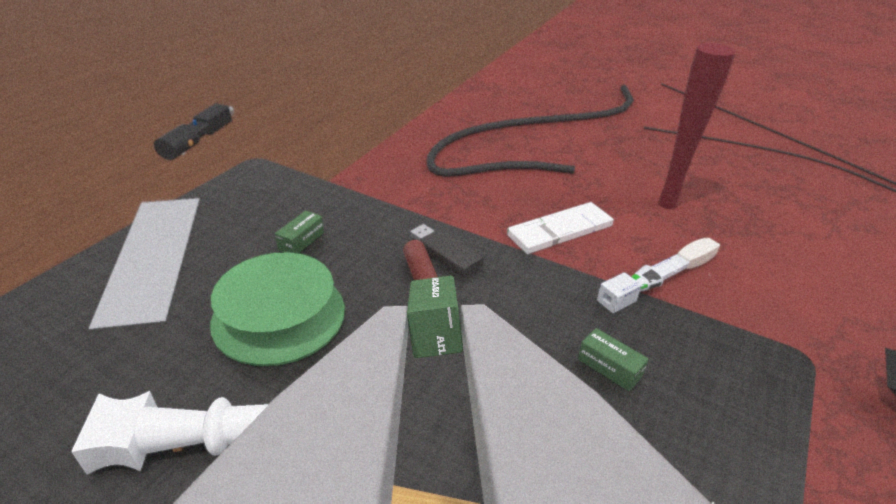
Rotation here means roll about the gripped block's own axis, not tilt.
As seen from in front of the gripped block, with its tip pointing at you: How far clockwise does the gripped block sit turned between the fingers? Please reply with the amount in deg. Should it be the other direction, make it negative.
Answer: 6.7

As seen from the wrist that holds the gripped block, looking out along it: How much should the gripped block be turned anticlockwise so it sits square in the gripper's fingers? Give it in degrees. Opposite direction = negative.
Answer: -6.7

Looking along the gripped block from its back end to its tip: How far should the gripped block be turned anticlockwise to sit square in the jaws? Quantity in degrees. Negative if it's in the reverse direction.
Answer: -6.7

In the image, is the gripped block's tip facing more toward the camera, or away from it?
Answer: Away

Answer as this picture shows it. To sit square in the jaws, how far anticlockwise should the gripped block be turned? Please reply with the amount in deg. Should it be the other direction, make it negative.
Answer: -6.7
